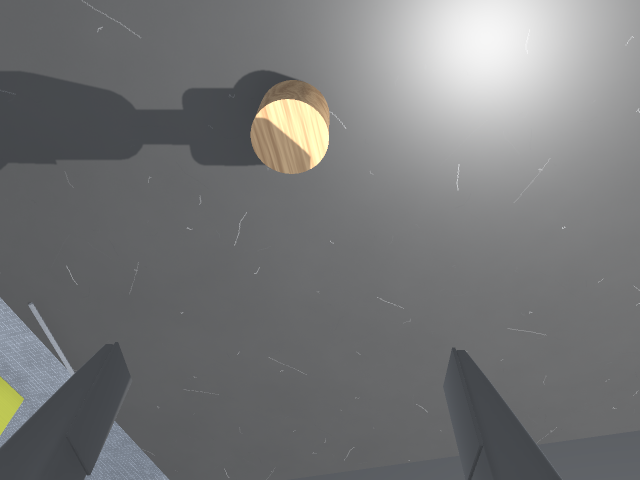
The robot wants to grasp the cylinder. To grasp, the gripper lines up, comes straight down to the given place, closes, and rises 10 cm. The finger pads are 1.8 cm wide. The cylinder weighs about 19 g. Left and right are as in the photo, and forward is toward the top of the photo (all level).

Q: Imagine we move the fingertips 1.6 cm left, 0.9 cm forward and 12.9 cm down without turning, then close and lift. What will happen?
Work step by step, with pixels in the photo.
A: Open fingertips: [183, 158] and [368, 159]
Their height above the table: 0.9 cm
Way in: clear.
The fingers overlap it by 2.2 cm from their tips.
They only catch its edge, so the first finger pushes it aside.
Answer: A finger catches its edge, and pushes it aside.

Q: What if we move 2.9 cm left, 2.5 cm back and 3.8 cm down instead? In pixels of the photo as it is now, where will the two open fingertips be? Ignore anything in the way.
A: [105, 329] and [346, 332]

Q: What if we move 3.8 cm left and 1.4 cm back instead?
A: [21, 389] and [321, 394]
